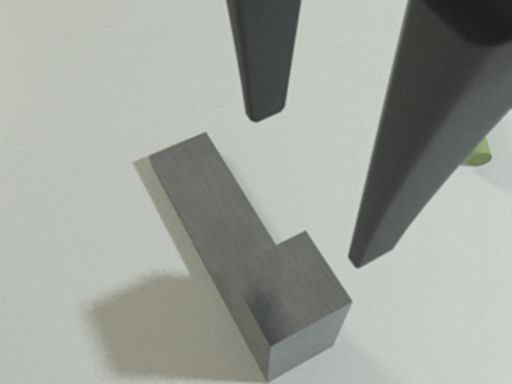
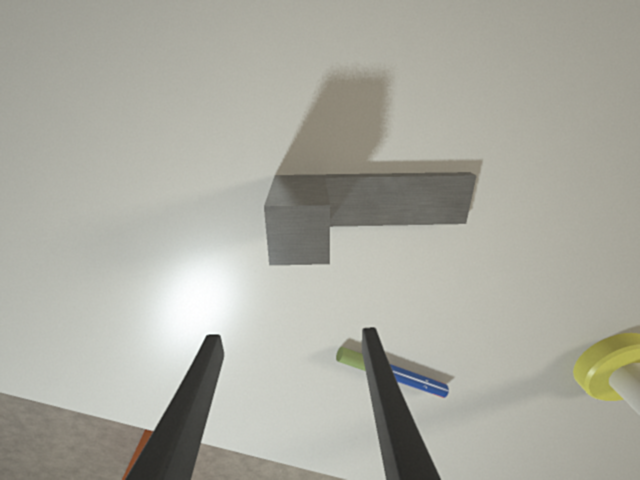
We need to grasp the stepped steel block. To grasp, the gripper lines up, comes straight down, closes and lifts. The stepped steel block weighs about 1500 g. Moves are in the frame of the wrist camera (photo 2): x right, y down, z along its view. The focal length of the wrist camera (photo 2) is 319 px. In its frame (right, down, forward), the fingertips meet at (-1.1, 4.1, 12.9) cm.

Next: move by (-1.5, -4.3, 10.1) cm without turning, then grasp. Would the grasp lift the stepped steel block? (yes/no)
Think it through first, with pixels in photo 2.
Open fingertips: (243, 238) and (322, 236)
Their height above the table: 5.3 cm
Way in: a finger hits the stepped steel block at (324, 255).
Answer: no

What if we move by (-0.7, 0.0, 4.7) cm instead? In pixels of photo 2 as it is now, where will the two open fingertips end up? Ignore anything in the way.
(236, 316) and (338, 312)

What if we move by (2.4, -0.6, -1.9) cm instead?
(276, 345) and (439, 338)
